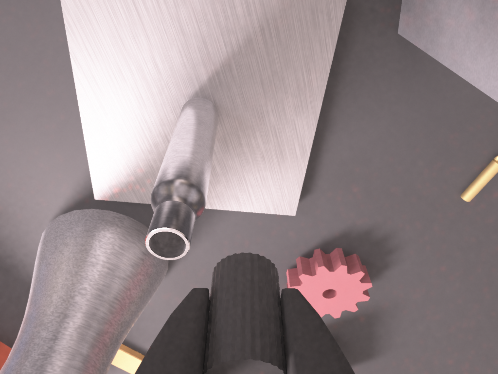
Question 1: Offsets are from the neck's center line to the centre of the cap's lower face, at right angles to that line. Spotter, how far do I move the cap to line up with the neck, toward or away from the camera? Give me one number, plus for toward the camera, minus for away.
+1.0 mm

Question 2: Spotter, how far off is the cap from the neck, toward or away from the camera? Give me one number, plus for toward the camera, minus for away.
-1.0 mm

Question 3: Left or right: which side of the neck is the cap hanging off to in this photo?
right

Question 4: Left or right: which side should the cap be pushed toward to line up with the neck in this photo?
left

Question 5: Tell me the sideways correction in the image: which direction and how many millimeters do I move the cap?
Left, 22.4 mm
